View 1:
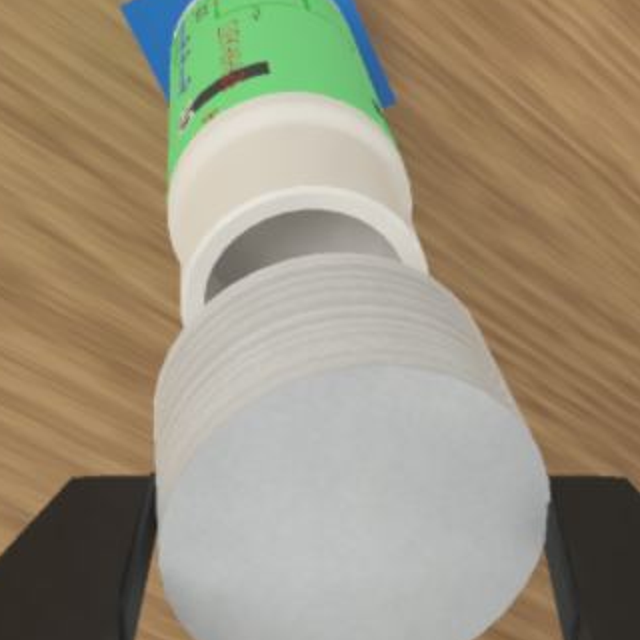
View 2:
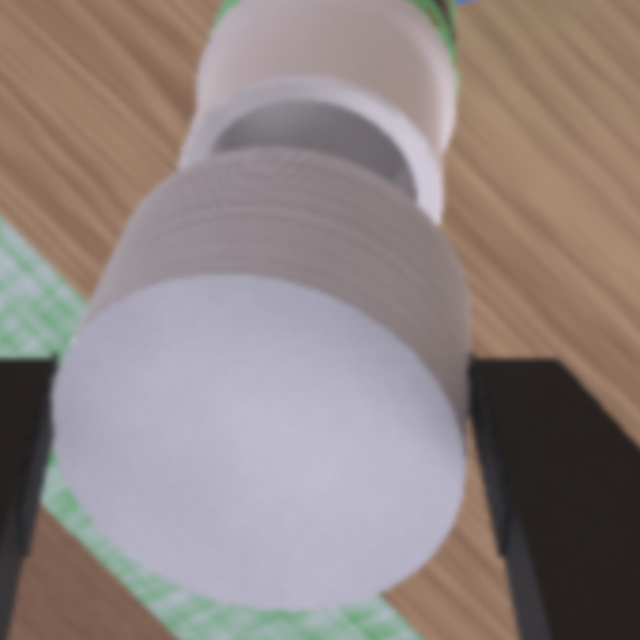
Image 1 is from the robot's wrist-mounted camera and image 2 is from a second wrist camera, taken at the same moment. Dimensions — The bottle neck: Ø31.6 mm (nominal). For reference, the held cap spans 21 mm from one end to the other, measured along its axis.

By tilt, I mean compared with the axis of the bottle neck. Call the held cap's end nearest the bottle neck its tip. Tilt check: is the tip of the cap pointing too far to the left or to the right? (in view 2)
right
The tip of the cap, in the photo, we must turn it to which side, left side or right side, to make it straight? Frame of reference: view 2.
left
